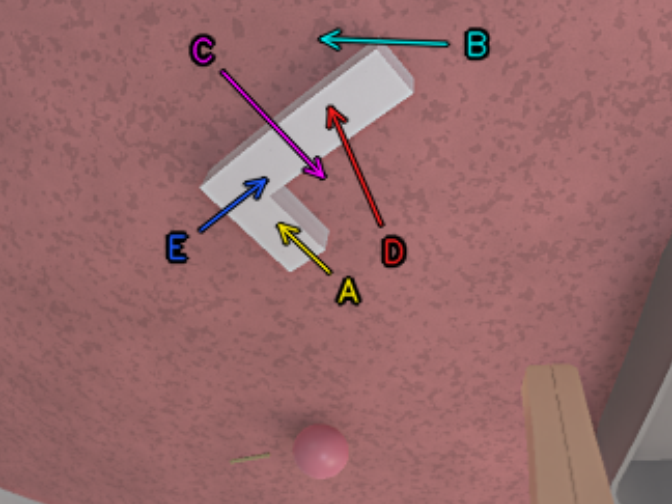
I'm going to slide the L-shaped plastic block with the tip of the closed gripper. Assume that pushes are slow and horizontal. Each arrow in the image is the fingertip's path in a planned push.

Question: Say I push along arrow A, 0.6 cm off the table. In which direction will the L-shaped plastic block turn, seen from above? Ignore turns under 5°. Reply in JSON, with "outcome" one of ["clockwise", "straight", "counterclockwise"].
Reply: {"outcome": "clockwise"}
